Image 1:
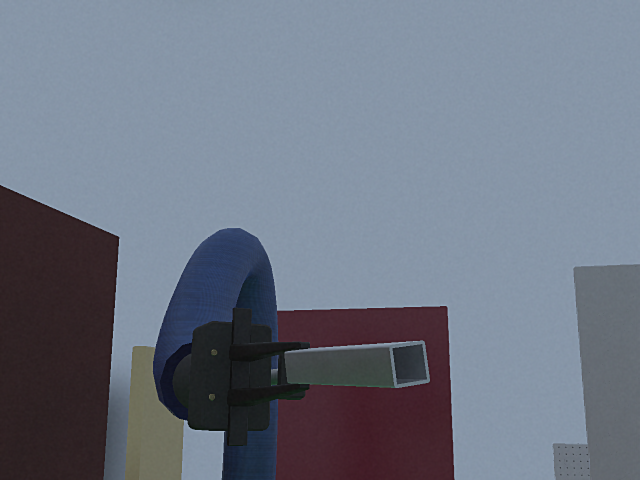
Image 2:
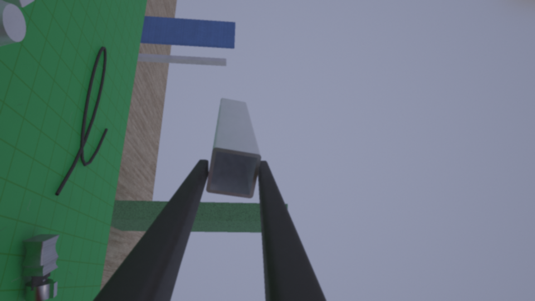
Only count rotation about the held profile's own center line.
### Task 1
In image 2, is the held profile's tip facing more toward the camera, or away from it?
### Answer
Away

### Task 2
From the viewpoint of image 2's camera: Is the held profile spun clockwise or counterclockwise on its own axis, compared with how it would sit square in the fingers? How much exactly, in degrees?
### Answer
9.6° clockwise

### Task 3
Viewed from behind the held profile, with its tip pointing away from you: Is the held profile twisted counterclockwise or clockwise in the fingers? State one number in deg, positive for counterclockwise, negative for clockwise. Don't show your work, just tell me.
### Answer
-9.6
